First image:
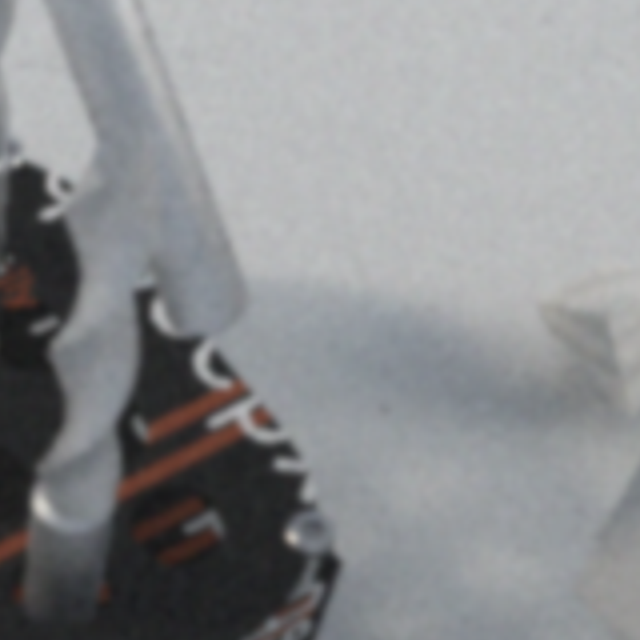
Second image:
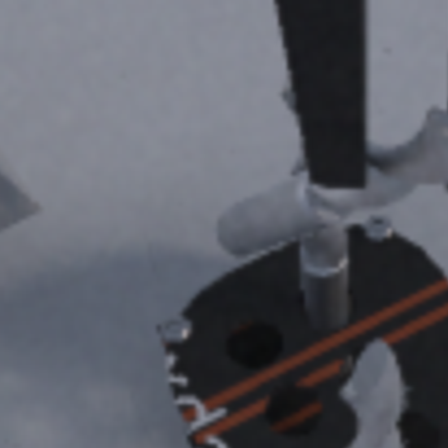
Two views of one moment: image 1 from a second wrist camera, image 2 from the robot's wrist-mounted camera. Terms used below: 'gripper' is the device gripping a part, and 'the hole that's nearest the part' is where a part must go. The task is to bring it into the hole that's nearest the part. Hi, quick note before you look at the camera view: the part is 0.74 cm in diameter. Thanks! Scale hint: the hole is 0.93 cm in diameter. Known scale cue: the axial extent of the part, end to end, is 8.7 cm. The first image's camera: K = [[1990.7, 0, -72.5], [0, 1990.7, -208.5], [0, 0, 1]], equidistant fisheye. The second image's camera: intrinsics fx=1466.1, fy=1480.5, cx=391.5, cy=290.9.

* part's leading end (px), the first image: (212, 316)
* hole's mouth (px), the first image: (178, 524)
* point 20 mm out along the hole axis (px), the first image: (202, 413)
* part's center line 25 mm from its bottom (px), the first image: (118, 67)
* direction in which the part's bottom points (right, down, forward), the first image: [0.36, 0.90, 0.24]
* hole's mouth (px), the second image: (254, 342)
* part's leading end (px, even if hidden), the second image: (239, 231)
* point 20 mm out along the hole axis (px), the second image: (243, 283)
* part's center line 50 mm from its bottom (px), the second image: (361, 179)
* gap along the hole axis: 3.52 cm
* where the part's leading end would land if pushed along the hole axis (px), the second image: (260, 341)
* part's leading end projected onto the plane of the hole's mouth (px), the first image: (169, 524)
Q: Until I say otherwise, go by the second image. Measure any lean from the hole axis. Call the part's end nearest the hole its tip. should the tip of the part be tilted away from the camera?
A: no
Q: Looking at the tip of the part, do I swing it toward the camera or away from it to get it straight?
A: Toward
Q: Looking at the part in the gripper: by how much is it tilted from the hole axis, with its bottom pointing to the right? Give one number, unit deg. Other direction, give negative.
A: -16
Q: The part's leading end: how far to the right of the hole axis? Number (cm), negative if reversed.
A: 0.09
